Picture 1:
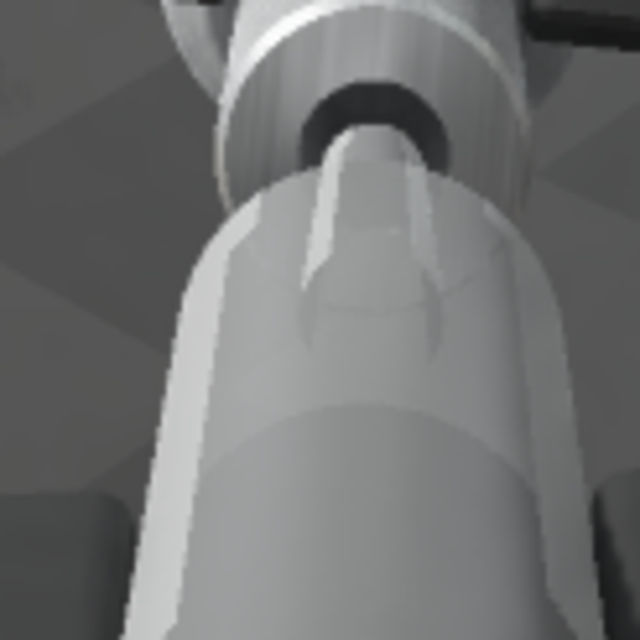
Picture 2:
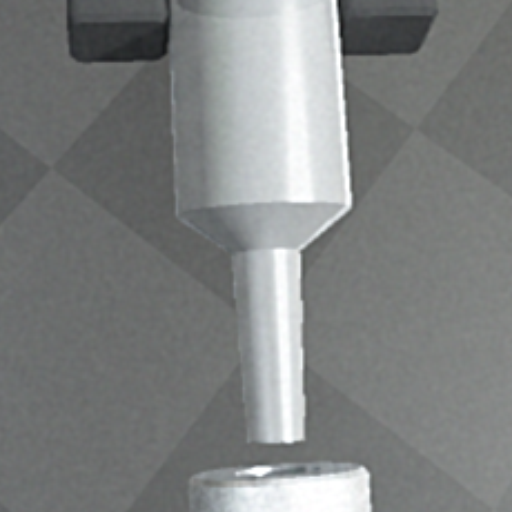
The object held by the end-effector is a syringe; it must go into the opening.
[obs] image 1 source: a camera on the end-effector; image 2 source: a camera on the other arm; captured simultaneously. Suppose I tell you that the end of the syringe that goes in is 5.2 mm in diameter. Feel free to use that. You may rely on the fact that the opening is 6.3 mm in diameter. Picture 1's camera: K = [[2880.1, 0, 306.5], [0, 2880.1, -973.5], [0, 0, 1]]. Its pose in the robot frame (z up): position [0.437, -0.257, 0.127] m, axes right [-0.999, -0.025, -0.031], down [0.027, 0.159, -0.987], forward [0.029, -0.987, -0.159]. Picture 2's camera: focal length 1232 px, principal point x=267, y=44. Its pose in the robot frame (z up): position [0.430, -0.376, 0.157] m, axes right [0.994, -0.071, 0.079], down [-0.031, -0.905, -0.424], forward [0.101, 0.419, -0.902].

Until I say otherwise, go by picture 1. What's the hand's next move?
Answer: It's lined up and straight, so slide it straight in.

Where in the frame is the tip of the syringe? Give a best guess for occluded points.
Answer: x=373, y=176

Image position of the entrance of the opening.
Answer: x=373, y=157

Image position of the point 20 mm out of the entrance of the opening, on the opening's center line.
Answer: x=369, y=371

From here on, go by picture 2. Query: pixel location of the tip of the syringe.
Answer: x=276, y=440

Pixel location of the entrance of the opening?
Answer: x=277, y=471

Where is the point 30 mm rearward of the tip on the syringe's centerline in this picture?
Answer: x=254, y=45

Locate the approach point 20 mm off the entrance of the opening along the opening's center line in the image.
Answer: x=262, y=197

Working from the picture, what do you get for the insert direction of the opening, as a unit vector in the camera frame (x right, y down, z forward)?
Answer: [0.06, 0.97, -0.24]

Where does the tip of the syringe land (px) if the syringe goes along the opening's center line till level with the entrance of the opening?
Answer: x=277, y=471

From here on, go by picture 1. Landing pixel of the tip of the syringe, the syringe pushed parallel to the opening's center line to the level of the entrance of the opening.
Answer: x=373, y=157
